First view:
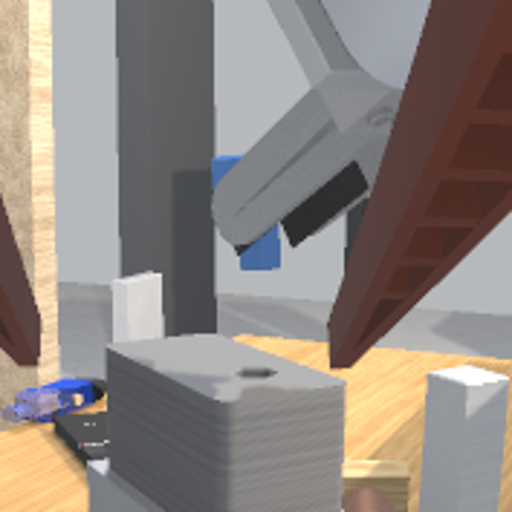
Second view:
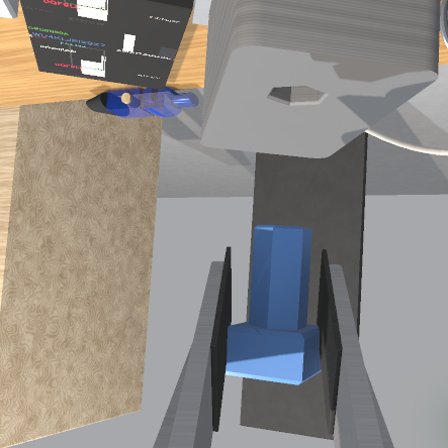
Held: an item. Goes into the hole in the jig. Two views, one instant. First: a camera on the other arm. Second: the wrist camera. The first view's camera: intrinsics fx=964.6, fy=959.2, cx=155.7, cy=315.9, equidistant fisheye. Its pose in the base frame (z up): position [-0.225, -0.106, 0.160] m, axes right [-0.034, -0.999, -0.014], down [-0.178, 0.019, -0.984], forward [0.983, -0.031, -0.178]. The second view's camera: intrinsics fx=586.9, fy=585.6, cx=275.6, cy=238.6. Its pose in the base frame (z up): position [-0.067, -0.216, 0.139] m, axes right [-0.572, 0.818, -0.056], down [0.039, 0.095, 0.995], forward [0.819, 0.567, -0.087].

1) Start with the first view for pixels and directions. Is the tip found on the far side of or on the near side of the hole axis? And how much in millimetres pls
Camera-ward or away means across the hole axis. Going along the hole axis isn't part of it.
0 mm
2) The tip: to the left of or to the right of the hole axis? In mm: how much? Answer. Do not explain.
2 mm right
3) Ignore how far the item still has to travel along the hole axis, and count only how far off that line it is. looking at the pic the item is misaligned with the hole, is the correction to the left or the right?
to the left
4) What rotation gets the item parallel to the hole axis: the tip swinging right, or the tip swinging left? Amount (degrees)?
2° left
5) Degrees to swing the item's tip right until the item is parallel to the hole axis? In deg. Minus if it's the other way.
-2
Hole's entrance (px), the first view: (253, 372)
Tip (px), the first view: (260, 268)
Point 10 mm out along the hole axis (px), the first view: (253, 337)
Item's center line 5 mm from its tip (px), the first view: (259, 250)
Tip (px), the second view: (283, 226)
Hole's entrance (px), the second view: (297, 96)
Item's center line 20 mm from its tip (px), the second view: (278, 319)
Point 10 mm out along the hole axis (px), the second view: (294, 140)
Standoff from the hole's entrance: 29 mm
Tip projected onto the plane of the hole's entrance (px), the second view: (290, 94)
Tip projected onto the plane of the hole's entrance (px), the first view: (259, 372)
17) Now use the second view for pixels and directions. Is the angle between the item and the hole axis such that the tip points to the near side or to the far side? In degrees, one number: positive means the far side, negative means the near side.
-4
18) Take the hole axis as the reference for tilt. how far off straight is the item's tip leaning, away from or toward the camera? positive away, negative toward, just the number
-4°
